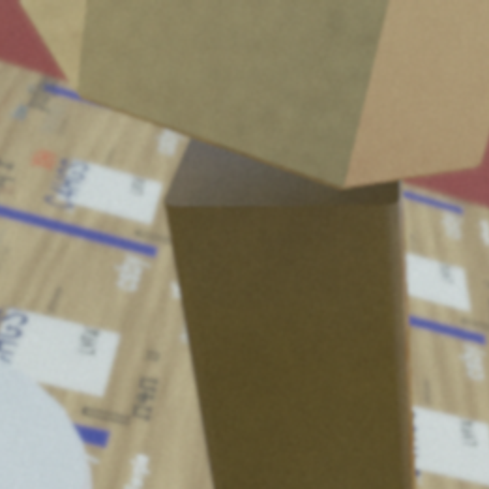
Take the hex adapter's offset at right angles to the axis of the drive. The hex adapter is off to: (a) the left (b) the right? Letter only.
a

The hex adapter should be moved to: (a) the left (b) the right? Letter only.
b

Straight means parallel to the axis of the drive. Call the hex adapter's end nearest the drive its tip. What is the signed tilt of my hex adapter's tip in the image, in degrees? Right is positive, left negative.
-18°

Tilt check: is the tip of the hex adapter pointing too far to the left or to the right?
left
